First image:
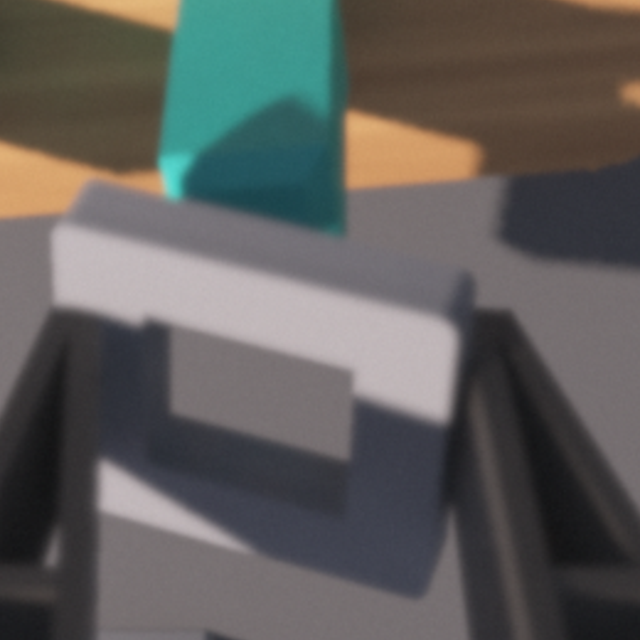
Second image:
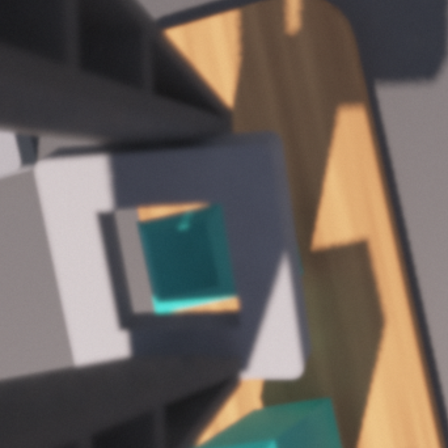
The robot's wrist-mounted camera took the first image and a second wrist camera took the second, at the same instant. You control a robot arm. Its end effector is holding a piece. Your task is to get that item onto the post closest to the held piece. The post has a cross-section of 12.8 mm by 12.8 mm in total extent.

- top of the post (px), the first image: (253, 233)
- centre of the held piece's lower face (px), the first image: (270, 366)
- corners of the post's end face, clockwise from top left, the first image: (187, 192), (303, 183), (317, 273), (204, 282)
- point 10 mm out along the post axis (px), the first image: (248, 319)
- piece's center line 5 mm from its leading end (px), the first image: (248, 412)
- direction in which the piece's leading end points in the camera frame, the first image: [0.36, -0.62, 0.70]
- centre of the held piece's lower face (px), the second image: (182, 252)
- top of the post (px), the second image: (182, 259)
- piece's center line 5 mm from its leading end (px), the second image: (170, 267)
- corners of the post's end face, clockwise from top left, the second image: (146, 234), (205, 220), (220, 286), (160, 298)
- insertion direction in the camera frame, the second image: [0.36, -0.07, 0.93]
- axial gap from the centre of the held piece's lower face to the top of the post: 10 mm
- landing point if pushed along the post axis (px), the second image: (212, 245)
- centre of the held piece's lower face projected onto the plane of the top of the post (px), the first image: (274, 277)
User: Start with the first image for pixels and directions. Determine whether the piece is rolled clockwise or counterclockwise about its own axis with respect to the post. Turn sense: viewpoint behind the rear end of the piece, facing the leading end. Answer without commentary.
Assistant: clockwise
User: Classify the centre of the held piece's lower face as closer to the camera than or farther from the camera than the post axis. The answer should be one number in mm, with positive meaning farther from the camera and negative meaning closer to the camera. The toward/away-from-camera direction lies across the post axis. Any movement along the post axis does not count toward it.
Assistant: 4
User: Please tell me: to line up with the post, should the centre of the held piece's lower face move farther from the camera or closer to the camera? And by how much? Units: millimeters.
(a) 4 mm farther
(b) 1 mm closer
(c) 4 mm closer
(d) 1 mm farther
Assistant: c
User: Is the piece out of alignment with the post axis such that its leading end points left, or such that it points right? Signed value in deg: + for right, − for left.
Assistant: 17
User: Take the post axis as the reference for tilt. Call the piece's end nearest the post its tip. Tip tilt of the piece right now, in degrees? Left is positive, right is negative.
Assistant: -17°
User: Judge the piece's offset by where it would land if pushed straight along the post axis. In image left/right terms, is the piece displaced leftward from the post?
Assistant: No
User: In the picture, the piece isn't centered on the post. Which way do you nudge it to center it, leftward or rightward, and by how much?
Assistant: Leftward, 2 mm
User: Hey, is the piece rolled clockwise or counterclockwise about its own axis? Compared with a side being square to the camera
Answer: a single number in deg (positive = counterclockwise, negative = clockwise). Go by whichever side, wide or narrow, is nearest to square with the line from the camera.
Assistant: 16
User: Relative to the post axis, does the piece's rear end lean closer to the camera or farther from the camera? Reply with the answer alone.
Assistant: farther
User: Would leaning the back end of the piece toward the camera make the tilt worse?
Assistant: No
